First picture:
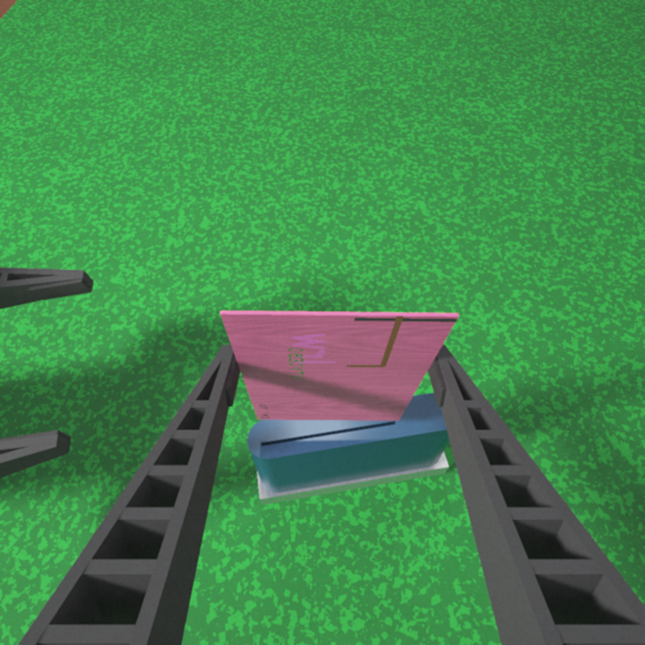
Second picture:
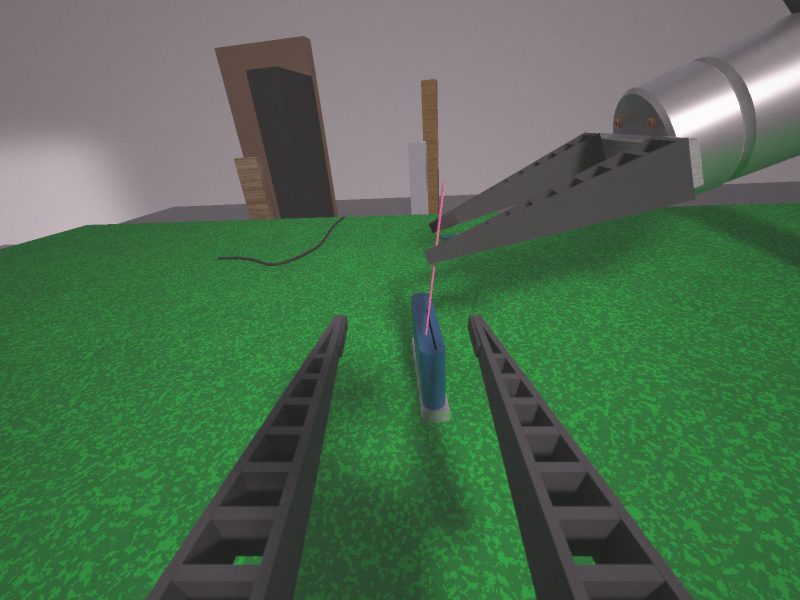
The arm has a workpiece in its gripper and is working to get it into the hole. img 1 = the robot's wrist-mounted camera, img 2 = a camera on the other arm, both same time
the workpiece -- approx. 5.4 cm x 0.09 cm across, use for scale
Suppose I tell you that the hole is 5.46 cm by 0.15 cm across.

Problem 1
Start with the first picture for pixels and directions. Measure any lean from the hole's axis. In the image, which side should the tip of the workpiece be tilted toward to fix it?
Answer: Right
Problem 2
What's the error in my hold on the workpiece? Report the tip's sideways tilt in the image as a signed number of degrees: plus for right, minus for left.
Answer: -2°
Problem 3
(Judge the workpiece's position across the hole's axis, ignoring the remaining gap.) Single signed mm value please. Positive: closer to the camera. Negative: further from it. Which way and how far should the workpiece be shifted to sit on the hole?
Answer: 1
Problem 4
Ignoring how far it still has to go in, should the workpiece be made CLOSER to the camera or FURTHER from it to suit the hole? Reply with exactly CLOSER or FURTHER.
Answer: CLOSER
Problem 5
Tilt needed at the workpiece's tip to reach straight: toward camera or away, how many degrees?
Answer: Toward, 8°
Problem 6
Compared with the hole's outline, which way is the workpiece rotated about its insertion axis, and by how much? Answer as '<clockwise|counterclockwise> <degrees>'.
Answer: clockwise 9
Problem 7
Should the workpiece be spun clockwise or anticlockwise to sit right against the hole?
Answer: anticlockwise
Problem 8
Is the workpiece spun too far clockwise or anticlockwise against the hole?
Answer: clockwise
